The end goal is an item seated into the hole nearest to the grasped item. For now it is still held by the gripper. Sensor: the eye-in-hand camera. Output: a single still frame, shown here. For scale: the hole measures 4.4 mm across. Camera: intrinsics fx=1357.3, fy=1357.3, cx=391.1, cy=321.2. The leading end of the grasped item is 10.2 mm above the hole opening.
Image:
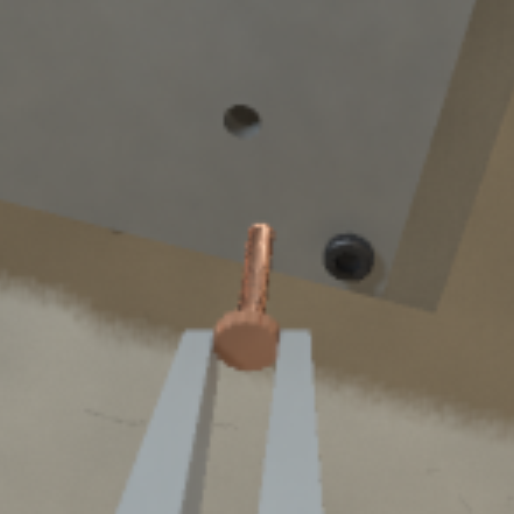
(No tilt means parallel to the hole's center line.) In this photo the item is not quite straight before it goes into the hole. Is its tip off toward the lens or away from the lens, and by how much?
Toward the lens, 4°
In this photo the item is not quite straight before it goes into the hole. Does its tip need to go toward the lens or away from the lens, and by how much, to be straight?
Away from the lens, 4°
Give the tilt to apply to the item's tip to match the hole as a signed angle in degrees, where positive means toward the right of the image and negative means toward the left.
+6°
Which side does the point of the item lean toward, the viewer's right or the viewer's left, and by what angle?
The viewer's left, 6°
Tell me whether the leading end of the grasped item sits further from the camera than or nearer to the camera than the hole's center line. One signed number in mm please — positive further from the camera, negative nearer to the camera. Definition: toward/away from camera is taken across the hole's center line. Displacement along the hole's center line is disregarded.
+7.0
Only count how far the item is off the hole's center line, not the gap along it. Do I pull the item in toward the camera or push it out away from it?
Pull it in toward the camera, 7.0 mm.
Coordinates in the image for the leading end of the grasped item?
(261, 232)
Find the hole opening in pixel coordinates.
(242, 121)
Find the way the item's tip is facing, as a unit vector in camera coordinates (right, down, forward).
[0.01, -0.67, 0.74]
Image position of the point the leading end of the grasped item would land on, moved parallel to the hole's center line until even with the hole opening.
(275, 186)
